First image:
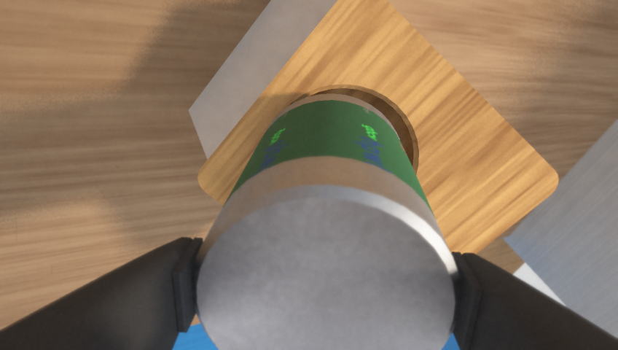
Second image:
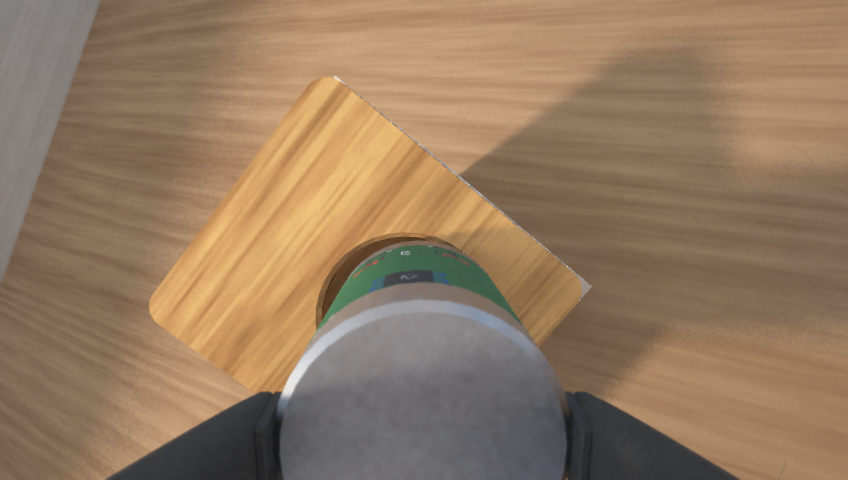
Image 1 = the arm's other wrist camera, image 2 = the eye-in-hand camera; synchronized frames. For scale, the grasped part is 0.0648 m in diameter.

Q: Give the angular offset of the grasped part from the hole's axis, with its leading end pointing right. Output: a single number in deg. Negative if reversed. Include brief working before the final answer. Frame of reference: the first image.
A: Leading end at (330, 163)
50 mm back along its center line: (327, 221)
If it were straight, that would be at (329, 215)
The difference has a component of 2.7 px left
At about 3.01 px/mm, that's 2.7 / 3.01 = 0.9 mm
Its tail end leans asin(0.9 / 50) = 1° that way, so its leading end points right
Final answer: 1

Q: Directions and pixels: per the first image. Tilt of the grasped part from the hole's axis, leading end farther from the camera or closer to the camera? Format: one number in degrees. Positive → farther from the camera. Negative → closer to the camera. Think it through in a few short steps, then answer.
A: If it were straight, the grasped part would be seen about 20° from end-on
It's seen about 23° from end-on
Its tail end leans 23 - 20 = 3° farther from the camera, so its leading end points closer to the camera
Final answer: -3

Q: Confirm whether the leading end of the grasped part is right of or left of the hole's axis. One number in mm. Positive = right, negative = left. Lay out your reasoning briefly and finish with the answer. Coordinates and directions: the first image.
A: Leading end at (330, 163), hole at (341, 162)
Gap along the axis ≈ 2.7 mm
Pushed straight in, it lands at (330, 161)
Its miss has a component of 11.0 px left
Scale that way ≈ 2.18 px/mm
Offset = 11.0 / 2.18 = 5.0 mm
Final answer: -5.0
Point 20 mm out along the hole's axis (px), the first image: (342, 178)
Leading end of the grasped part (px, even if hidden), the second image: (419, 323)
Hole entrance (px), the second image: (406, 321)
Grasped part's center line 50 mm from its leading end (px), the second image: (421, 374)
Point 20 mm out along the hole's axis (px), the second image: (404, 340)
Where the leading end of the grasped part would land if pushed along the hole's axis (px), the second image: (419, 320)

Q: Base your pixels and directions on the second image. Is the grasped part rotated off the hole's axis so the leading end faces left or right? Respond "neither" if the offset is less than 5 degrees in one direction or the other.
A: neither

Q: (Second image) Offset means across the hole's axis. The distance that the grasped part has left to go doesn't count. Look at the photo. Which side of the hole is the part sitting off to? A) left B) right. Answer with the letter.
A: B
